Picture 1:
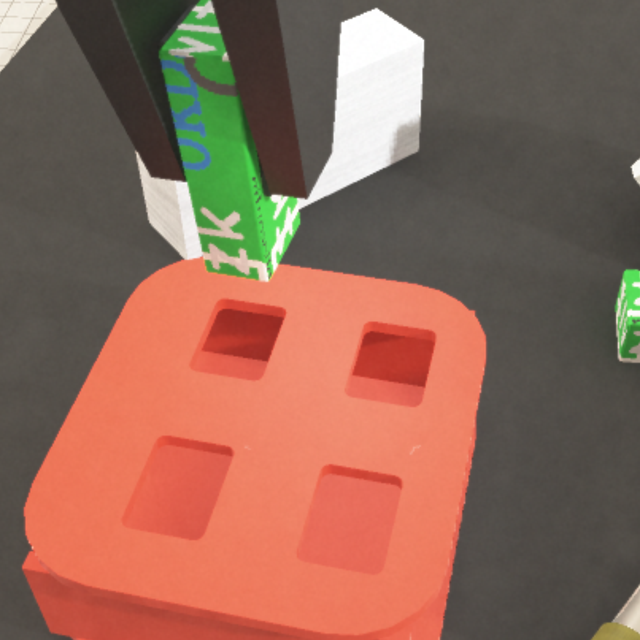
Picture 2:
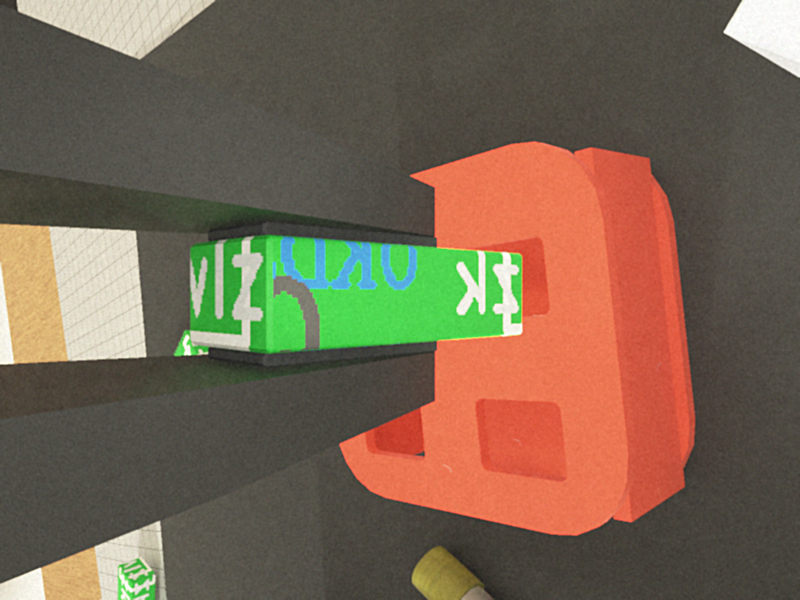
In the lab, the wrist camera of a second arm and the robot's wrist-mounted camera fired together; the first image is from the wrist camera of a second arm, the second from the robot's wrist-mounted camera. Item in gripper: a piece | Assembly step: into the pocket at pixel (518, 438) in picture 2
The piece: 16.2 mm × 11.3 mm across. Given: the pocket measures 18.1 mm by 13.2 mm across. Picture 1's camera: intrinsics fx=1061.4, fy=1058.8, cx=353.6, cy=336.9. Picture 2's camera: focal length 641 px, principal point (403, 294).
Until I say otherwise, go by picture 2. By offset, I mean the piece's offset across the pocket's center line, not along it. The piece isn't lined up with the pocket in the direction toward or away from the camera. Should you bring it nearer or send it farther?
Farther

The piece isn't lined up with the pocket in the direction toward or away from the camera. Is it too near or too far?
Too near

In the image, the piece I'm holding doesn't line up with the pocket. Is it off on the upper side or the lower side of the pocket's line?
upper

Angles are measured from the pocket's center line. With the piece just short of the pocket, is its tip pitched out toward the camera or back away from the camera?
Back away from the camera

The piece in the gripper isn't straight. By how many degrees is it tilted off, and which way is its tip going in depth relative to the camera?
2°, tip away from the camera

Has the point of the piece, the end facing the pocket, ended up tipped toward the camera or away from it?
Away from it

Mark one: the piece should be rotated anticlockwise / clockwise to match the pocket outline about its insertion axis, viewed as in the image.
anticlockwise

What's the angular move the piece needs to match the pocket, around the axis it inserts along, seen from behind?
5 degrees counterclockwise

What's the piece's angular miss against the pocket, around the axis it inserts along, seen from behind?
5 degrees clockwise

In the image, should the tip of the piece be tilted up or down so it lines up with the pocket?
up
